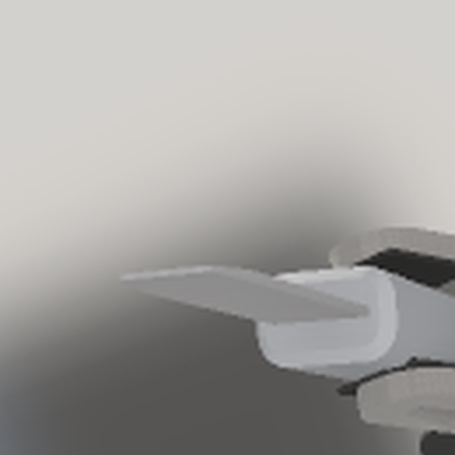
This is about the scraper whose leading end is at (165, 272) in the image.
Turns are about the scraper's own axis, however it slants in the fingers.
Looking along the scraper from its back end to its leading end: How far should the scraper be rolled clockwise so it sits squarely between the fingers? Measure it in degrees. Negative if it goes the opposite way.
11

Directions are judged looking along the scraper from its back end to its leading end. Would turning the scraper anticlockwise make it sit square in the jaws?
no
